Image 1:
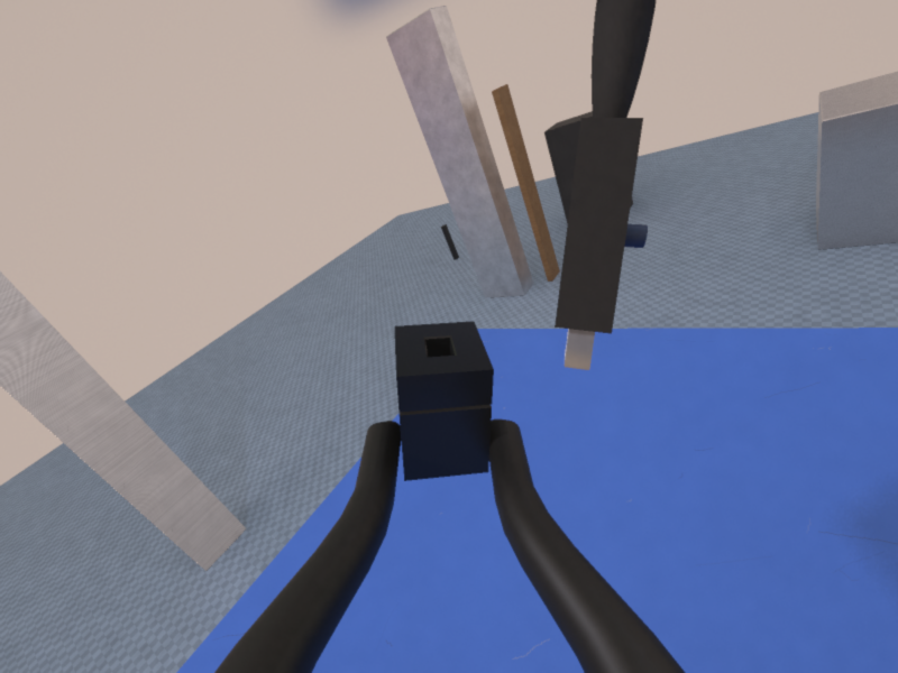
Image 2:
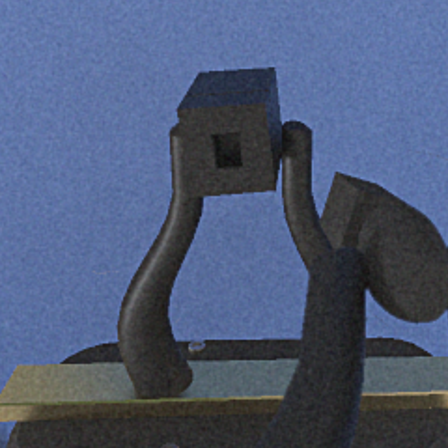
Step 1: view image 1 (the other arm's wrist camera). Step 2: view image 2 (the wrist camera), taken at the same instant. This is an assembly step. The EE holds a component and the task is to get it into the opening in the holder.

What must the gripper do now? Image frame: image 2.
Tilt the component's rear end 3.4° to the left and 20.2° away from the viewer, pivoting on its tip. Twist it 23.2° anticlockwise, as seen from its rear end. Move the component 26.1 mm to the left and 7.1 mm toward the viewer. Then guide it straight in.

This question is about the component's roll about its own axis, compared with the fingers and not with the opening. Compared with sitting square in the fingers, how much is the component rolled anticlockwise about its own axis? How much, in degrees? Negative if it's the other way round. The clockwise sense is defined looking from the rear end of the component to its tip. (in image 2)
-20.3
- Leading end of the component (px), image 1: [576, 365]
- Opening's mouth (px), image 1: [439, 345]
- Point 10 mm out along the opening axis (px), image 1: [438, 301]
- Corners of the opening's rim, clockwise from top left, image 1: [425, 337], [450, 336], [455, 354], [428, 356]
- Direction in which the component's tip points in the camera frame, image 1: [-0.09, 0.98, 0.15]
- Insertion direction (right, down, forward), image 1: [0.01, 0.88, 0.48]
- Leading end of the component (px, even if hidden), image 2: [344, 198]
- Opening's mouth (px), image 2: [227, 151]
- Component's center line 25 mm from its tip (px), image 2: [360, 216]
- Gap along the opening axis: 1.3 mm
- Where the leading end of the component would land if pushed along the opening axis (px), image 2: [344, 196]
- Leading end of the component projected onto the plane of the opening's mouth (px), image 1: [575, 371]
